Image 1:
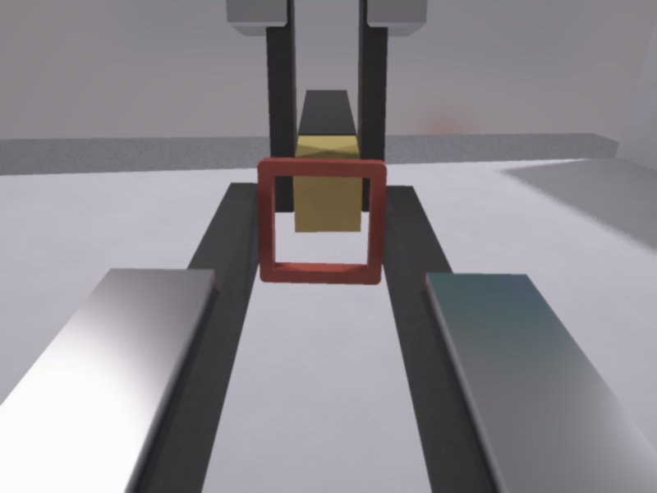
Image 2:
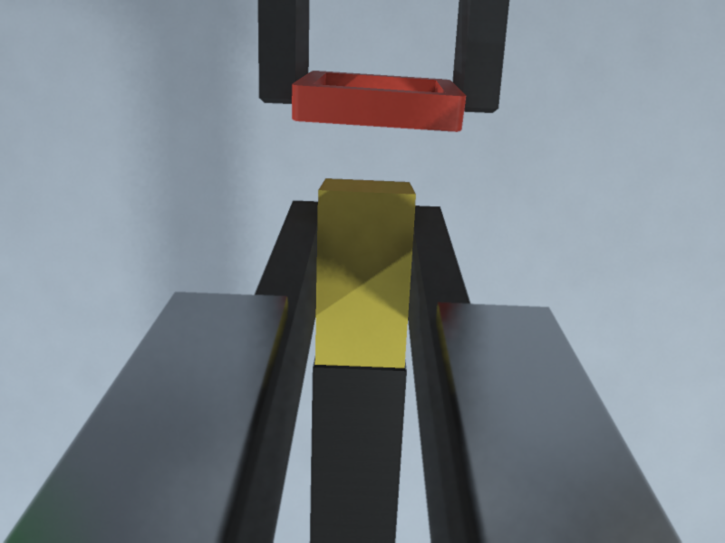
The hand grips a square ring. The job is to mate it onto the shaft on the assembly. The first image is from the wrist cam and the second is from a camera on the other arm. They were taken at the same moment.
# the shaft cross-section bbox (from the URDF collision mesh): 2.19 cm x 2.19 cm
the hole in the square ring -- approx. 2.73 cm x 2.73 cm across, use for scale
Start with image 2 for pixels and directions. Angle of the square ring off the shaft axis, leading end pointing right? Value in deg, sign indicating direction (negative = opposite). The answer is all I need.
-1
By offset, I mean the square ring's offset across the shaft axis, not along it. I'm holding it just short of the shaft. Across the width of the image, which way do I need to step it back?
To the left.
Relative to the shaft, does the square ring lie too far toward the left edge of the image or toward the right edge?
It lies too far toward the right edge.
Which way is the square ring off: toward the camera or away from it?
Toward the camera, 0.8 mm.
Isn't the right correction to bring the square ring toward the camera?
No
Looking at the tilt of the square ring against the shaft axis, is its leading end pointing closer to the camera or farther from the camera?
farther
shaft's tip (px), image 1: [327, 201]
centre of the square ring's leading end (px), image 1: [321, 218]
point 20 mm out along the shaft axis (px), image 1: [328, 225]
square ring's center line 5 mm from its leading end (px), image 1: [321, 223]
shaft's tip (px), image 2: [367, 185]
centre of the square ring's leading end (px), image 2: [378, 113]
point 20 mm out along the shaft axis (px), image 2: [371, 99]
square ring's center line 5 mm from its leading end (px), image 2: [379, 91]
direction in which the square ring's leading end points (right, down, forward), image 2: [-0.06, 0.91, 0.41]
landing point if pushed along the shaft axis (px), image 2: [374, 186]
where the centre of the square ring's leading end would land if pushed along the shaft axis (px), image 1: [322, 198]
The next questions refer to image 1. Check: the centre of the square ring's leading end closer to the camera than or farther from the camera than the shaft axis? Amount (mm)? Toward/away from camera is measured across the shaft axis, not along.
closer, 0.8 mm
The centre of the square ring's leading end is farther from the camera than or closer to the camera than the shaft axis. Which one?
closer
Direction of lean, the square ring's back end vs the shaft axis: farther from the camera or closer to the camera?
closer
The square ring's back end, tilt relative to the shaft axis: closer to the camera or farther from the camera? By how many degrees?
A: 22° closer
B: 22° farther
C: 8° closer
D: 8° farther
C
